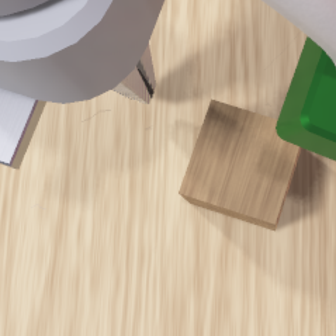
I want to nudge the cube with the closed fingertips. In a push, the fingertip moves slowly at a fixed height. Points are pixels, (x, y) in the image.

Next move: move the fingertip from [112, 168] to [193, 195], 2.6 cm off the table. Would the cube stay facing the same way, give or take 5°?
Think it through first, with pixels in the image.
In the image, it goes mostly right.
The center of mass is at [244, 167].
The push's line passes below the center of mass.
Pushing right, below the center of mass, turns it counterclockwise.
Answer: No
